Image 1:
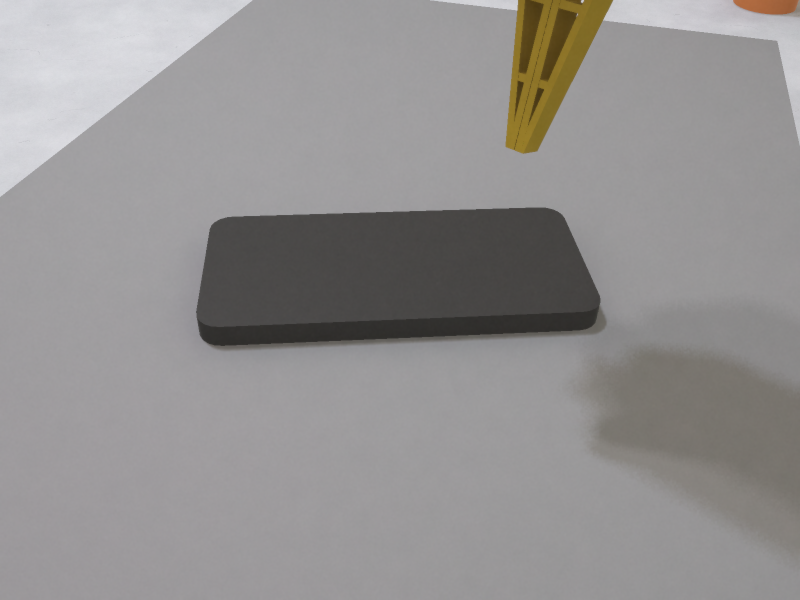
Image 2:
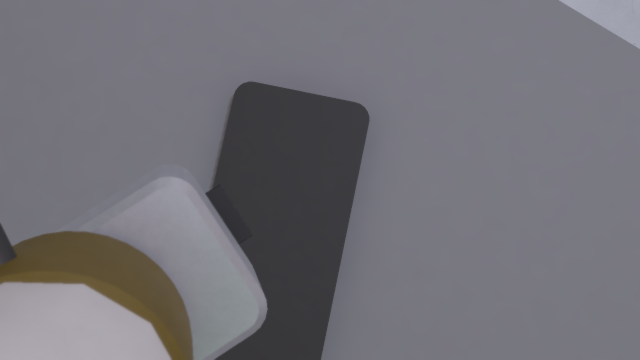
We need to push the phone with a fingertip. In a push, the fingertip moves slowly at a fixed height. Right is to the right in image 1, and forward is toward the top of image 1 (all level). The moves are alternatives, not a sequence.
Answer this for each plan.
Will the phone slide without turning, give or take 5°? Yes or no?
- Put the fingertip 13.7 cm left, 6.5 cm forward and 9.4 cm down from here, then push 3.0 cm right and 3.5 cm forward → No
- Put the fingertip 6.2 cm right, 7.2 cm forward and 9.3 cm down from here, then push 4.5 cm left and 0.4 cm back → Yes
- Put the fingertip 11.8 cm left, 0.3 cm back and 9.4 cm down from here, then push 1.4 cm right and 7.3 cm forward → No
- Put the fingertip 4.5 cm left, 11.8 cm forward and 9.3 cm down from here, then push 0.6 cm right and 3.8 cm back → Yes
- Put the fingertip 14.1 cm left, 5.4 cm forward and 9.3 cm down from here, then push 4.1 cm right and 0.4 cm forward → Yes
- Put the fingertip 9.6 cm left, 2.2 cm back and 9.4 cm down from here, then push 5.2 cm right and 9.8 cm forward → No
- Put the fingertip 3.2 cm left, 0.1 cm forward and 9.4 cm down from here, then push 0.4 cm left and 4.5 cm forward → Yes
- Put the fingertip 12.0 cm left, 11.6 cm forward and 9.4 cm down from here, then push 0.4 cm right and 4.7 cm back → No
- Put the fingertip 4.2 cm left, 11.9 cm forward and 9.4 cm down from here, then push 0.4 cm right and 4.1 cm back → Yes
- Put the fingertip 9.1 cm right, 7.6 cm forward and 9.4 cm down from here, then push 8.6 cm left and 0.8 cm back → Yes
